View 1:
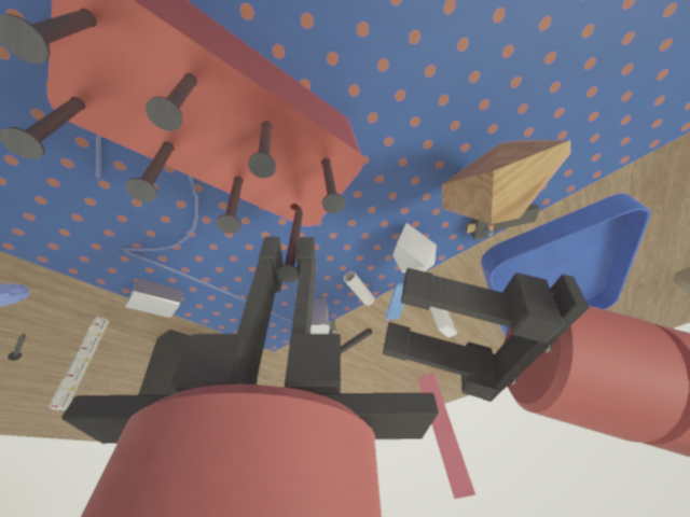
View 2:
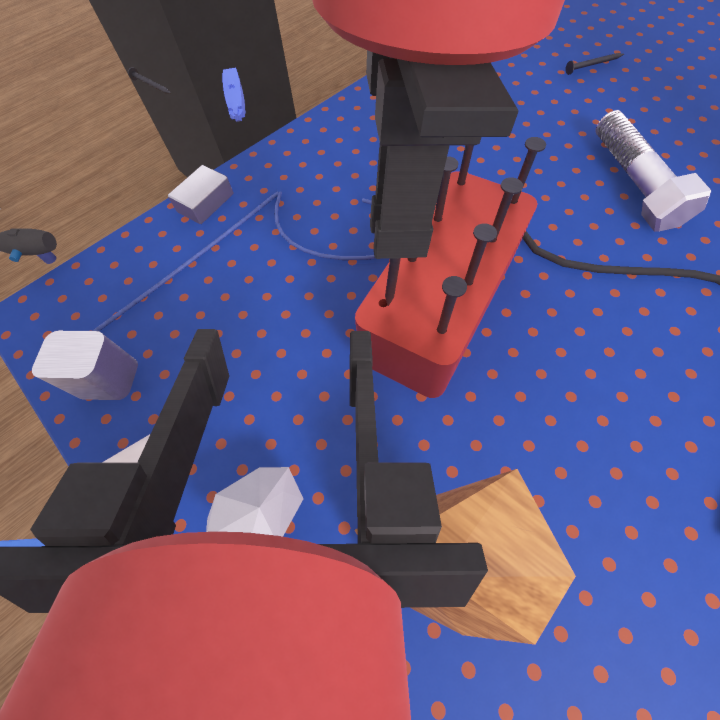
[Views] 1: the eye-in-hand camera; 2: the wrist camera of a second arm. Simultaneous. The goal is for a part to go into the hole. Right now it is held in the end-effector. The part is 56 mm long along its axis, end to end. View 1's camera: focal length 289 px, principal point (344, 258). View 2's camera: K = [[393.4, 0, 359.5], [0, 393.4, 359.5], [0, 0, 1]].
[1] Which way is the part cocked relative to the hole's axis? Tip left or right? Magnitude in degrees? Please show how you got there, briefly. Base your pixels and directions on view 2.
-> Tip at (388, 305)
30 mm back along its center line: (394, 261)
If it were straight, that would be at (389, 268)
The difference has a component of 4.9 px right
At about 2.24 px/mm, that's 4.9 / 2.24 = 2.2 mm
Its rear end leans asin(2.2 / 30) = 4° that way, so its tip points left
Answer: Left, 4°
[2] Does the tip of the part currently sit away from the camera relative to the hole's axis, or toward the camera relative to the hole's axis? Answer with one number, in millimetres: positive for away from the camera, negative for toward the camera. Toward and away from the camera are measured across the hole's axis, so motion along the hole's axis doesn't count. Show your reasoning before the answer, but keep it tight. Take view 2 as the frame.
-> View 2: tip at (388, 305), hole at (383, 303)
View 1: tip at (300, 206), hole at (294, 206)
Let g be the gap along the axis, d the offset away from view 2's camera, and s the offset to the right in view 2
s ≈ 2.5 mm
In view 2 it looks -1.2 mm out along the axis: 0.55 g + 0.83 d - 0.01 s = -1.2
In view 1 it looks 3.3 mm across the axis (right is positive): -1.0 d + 0.07 s = 3.3
Solving: g = 2.6 mm, d = -3.1 mm
Answer: -3.1
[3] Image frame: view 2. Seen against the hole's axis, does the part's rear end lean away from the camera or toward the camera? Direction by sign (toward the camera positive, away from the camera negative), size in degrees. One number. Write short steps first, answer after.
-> If it were straight, the part would be seen about 33° from end-on
It's seen about 41° from end-on
Its rear end leans 41 - 33 = 8° away from the camera, so its tip points toward the camera
Answer: -8
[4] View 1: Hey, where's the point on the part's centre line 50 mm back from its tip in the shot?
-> (289, 265)
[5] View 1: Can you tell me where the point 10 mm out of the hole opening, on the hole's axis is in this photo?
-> (294, 217)
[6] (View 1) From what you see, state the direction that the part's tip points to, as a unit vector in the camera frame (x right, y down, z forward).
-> [-0.02, -0.66, 0.75]
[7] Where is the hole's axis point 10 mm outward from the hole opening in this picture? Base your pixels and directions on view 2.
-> (383, 291)
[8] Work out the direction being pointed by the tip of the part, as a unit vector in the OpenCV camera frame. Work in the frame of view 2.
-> [-0.04, 0.54, 0.84]
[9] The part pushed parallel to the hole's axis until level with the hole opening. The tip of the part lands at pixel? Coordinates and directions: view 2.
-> (388, 308)
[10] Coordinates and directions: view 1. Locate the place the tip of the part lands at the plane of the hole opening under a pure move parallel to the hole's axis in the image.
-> (300, 203)
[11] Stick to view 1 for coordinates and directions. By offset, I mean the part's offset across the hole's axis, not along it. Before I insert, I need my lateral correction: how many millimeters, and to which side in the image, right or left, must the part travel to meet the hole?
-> 3.3 mm, left
